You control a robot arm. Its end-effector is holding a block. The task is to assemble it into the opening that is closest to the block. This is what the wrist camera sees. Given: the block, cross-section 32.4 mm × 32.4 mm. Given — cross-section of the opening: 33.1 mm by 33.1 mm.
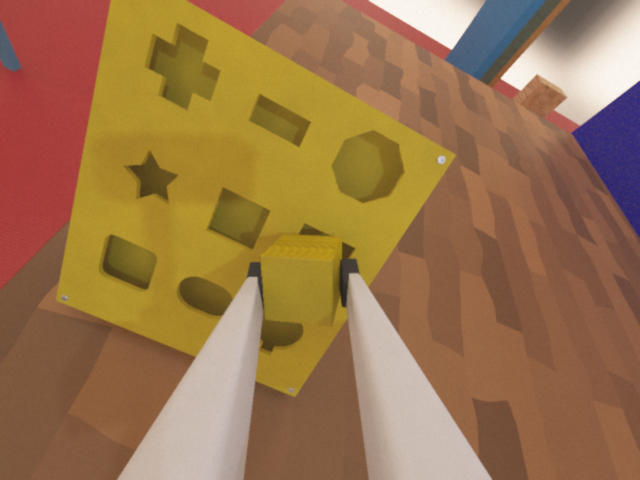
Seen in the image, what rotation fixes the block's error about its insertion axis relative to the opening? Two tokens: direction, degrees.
clockwise 28
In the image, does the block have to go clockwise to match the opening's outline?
Yes.
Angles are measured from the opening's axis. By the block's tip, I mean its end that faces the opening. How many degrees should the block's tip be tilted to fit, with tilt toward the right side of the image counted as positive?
-9°
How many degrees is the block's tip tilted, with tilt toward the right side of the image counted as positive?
9°
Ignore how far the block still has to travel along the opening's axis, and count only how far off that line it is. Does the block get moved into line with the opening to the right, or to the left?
right
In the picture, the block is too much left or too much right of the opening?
Too much left
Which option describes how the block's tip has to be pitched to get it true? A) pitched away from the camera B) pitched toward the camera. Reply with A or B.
B
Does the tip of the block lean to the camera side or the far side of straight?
It leans to the far side, by 3°.
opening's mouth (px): (317, 258)
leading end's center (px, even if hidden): (313, 262)
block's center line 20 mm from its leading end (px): (304, 277)
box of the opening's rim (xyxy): [280, 222, 355, 291]
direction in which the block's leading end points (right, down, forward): [0.18, -0.29, 0.94]
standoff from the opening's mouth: 0.7 cm
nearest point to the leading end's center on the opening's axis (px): (316, 264)
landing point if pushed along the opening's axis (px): (314, 257)
